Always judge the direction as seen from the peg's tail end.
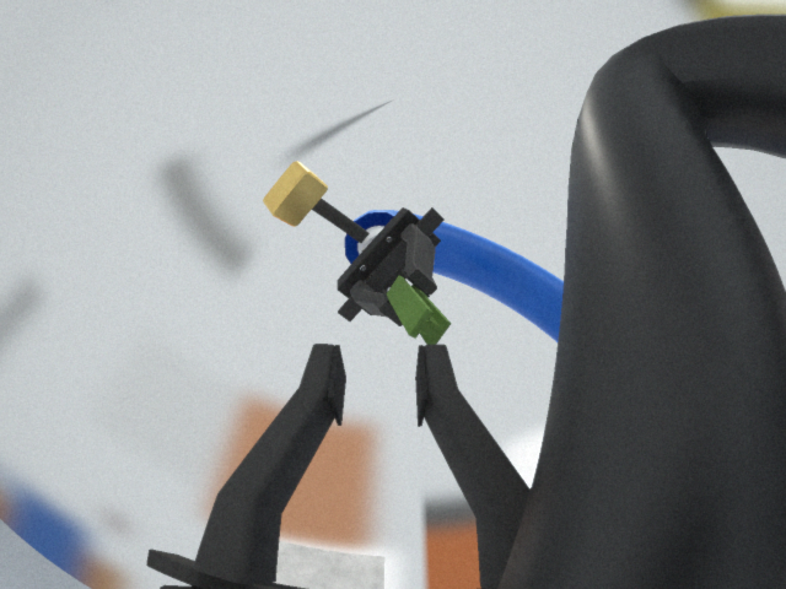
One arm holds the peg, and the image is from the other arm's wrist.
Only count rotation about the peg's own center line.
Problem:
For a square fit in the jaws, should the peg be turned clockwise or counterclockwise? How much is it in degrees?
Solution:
counterclockwise, 8°
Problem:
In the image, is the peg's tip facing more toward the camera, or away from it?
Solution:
toward
